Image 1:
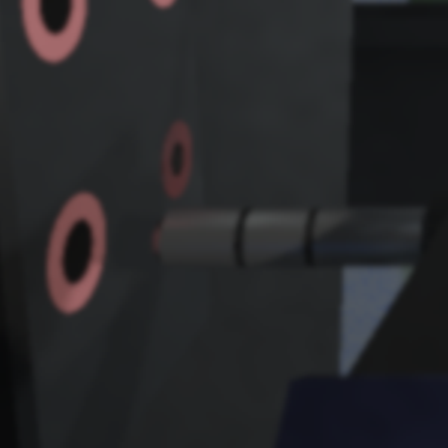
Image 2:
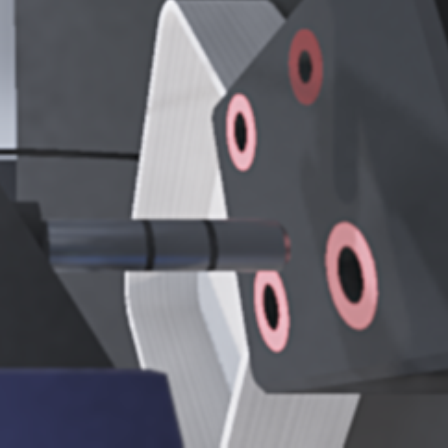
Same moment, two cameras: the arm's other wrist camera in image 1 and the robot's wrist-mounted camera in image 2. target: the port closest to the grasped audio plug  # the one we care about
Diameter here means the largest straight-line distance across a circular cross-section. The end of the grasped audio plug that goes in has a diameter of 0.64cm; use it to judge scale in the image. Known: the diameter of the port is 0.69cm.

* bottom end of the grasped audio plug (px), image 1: [161, 237]
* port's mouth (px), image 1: [77, 251]
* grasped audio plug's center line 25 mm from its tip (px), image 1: [387, 237]
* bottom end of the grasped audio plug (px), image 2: [282, 245]
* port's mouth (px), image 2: [350, 274]
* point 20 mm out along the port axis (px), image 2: [185, 274]
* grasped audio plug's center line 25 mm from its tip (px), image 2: [79, 245]
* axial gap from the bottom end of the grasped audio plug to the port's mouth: 0.0076 m
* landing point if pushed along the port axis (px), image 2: [344, 245]
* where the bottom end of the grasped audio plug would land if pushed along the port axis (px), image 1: [93, 237]
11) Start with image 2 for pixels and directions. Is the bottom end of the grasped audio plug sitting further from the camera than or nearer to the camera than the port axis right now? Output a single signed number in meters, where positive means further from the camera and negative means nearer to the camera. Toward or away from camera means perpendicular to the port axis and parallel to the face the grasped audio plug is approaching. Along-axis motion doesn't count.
0.0006
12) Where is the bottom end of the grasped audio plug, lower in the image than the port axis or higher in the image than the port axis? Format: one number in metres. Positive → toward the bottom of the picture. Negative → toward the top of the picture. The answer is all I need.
-0.0035
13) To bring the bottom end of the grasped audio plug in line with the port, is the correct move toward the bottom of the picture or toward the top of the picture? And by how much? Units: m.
down, 0.0035 m
